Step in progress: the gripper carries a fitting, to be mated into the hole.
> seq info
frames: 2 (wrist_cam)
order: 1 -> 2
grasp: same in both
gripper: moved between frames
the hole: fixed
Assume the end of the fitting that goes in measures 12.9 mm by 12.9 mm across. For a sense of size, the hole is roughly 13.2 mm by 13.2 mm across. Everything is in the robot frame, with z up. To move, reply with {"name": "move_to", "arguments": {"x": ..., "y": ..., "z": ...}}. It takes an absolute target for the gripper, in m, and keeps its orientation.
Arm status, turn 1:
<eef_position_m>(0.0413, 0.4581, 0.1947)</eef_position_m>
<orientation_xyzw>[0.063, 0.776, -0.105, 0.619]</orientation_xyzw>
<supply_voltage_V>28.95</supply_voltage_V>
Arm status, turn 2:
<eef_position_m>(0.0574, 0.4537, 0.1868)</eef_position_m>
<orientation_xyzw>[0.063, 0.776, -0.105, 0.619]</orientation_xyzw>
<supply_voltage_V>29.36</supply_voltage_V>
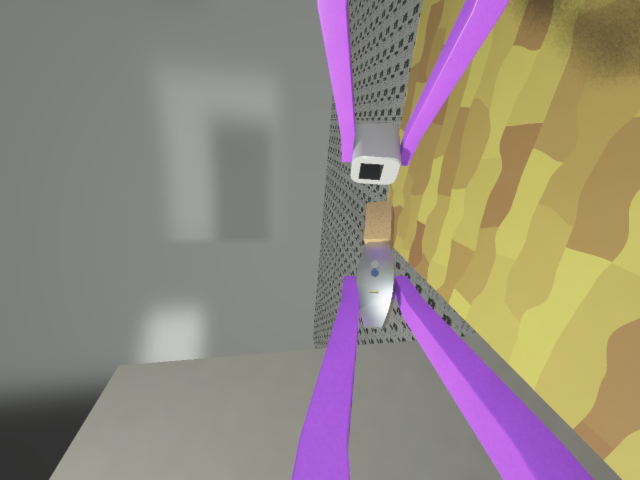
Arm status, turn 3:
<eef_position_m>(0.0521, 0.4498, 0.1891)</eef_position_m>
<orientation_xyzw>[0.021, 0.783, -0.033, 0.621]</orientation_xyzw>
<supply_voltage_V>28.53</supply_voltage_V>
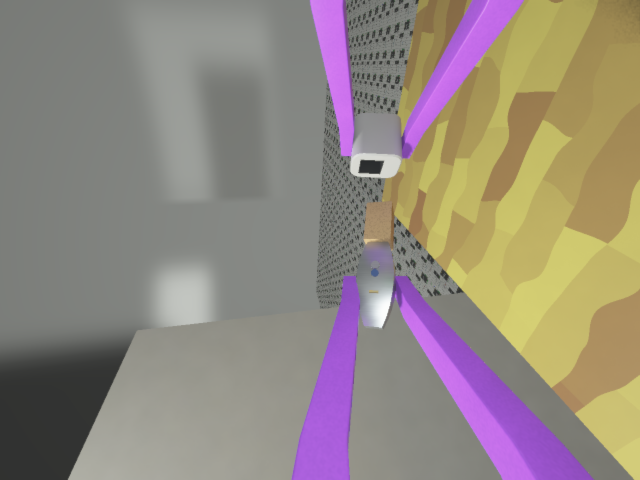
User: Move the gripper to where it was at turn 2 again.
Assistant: {"name": "move_to", "arguments": {"x": 0.0574, "y": 0.4537, "z": 0.1868}}

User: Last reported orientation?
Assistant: [0.021, 0.783, -0.033, 0.621]
